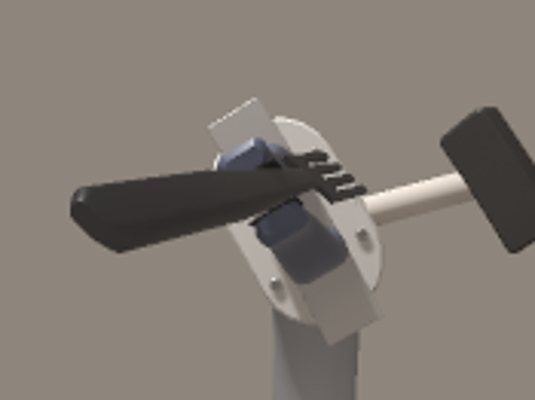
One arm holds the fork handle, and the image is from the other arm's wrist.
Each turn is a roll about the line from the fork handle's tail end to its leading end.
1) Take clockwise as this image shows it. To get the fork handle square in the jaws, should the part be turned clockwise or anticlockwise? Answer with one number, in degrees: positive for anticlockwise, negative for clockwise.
-19
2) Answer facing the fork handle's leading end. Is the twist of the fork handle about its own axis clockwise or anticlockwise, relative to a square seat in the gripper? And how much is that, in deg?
anticlockwise, 19°
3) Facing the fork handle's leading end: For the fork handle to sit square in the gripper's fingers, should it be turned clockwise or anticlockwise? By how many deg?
clockwise, 19°
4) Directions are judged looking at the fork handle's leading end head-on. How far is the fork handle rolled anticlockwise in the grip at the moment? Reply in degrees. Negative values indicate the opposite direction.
19
